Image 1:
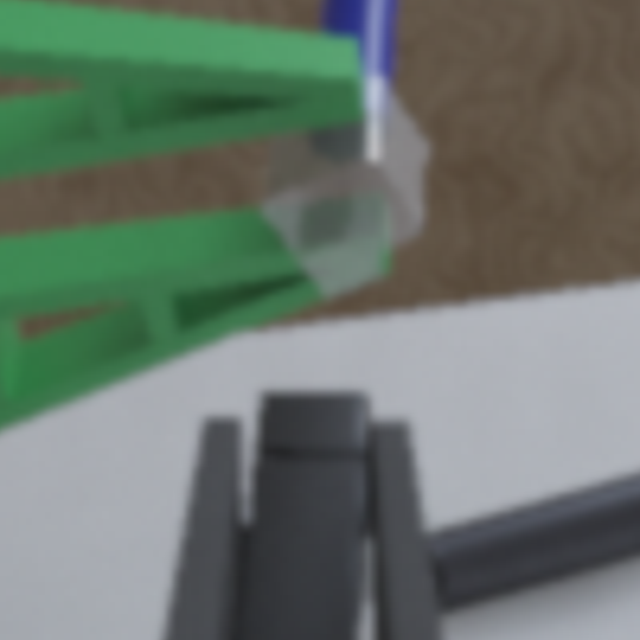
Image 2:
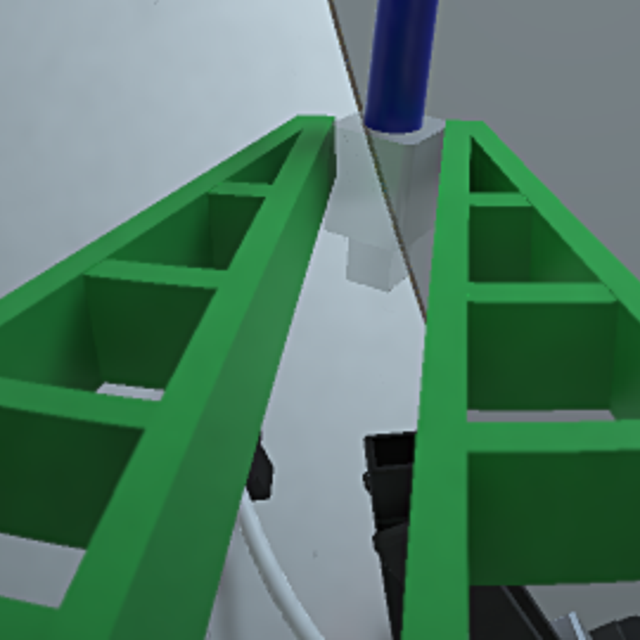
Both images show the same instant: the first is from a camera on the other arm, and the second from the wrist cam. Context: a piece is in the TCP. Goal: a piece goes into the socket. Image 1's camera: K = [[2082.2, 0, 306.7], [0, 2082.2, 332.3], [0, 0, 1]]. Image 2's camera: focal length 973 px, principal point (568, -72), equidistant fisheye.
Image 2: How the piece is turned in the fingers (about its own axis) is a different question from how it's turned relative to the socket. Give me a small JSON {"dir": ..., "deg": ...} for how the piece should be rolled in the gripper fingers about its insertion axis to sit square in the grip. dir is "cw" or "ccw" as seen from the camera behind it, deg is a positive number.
{"dir": "ccw", "deg": 21}

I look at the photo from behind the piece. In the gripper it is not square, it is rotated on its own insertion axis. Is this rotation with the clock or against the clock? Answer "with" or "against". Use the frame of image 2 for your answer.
with

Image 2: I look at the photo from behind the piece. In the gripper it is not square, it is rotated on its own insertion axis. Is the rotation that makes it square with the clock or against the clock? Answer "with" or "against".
against

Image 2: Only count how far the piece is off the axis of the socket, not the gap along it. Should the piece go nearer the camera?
Yes

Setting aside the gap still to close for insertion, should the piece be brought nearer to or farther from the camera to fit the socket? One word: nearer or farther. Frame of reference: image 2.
nearer

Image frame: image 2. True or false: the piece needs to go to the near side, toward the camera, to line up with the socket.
True

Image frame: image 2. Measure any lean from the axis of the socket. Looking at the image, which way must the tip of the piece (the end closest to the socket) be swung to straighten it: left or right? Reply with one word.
right

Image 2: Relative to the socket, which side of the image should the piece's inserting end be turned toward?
Right

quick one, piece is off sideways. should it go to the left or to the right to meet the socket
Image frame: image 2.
to the right

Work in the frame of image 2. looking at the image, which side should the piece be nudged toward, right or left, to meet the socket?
right

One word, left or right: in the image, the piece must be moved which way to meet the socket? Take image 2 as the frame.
right

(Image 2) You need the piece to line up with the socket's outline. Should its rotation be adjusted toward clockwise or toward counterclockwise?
It should be adjusted toward counterclockwise.

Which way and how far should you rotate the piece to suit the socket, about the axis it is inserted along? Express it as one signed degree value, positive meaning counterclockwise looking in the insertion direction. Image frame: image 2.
+30°

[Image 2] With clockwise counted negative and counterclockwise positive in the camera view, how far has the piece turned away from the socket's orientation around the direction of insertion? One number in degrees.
-30°
